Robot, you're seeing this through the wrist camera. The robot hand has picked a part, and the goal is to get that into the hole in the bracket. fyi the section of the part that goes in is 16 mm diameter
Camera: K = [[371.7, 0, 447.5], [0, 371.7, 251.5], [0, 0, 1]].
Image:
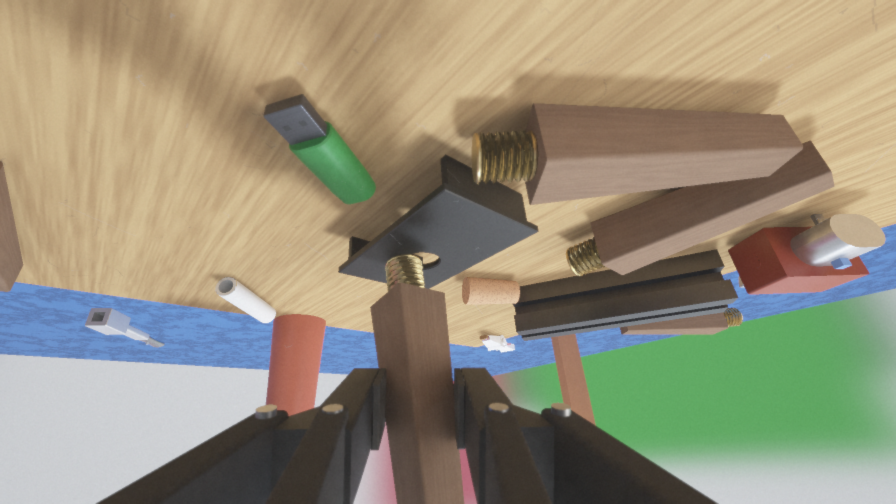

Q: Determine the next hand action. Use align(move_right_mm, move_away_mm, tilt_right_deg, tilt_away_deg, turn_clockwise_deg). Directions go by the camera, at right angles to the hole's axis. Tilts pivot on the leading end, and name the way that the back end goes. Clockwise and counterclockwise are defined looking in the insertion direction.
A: align(7.6, 1.5, -5, 7, 0)

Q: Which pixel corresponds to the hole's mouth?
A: (420,261)

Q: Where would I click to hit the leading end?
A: (403,263)

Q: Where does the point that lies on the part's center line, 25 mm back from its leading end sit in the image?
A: (409,316)

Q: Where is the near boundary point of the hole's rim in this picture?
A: (420,253)

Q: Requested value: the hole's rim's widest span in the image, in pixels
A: 38 px

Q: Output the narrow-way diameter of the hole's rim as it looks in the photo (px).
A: 16 px

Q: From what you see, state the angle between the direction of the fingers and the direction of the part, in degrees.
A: 58.3°

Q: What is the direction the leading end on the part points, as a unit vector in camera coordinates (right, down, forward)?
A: [-0.16, -0.82, 0.55]

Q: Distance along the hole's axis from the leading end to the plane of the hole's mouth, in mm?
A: 1.2 mm

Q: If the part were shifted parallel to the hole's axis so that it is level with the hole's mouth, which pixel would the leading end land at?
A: (403,260)

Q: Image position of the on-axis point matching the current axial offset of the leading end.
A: (420,264)

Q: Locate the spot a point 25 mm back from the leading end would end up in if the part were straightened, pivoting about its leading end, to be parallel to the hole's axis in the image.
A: (404,319)
